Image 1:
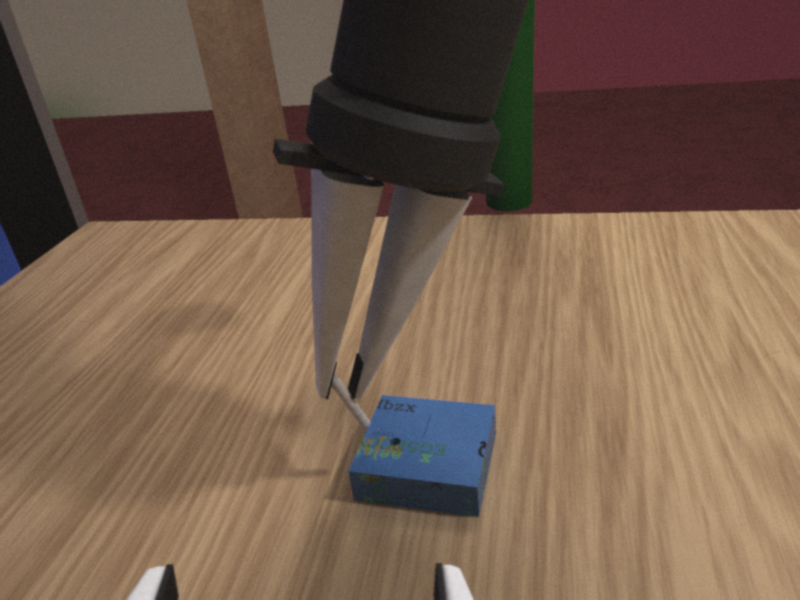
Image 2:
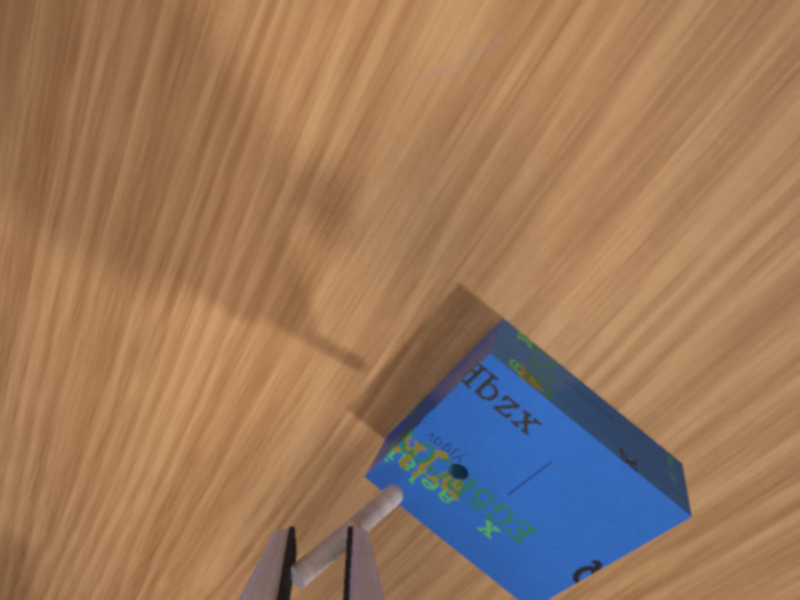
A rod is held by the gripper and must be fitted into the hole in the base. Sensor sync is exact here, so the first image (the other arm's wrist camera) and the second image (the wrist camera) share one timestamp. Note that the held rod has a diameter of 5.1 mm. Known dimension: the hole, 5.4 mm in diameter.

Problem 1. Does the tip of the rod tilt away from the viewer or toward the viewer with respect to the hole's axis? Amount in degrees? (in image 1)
2 degrees away
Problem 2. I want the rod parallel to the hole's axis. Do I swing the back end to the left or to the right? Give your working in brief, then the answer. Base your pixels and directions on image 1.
Tip at (367, 426)
30 mm back along its center line: (337, 385)
If it were straight, that would be at (359, 377)
The difference has a component of 22.7 px to the left
At about 2.16 px/mm, that's 22.7 / 2.16 = 10.5 mm
Its back end leans asin(10.5 / 30) = 20° that way, so its tip points to the right
=> right
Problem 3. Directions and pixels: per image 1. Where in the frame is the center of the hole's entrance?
(394, 441)
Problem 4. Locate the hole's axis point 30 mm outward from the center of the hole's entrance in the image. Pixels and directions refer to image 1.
(388, 394)
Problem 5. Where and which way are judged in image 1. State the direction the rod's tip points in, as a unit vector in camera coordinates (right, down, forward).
[0.43, 0.73, 0.53]
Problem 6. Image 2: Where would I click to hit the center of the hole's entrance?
(458, 472)
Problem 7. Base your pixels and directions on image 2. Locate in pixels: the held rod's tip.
(399, 489)
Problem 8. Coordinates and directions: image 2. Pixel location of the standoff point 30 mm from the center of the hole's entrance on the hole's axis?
(427, 561)
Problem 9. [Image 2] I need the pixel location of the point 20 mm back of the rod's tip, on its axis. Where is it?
(344, 536)
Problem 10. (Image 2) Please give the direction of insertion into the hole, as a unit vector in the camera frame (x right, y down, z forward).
[0.31, -0.41, 0.86]
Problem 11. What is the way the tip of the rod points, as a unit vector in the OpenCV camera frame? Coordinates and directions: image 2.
[0.62, -0.30, 0.72]
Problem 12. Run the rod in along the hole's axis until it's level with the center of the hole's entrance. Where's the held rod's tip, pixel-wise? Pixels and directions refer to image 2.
(414, 457)
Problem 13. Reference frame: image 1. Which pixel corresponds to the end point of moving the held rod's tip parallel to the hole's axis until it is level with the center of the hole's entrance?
(370, 446)
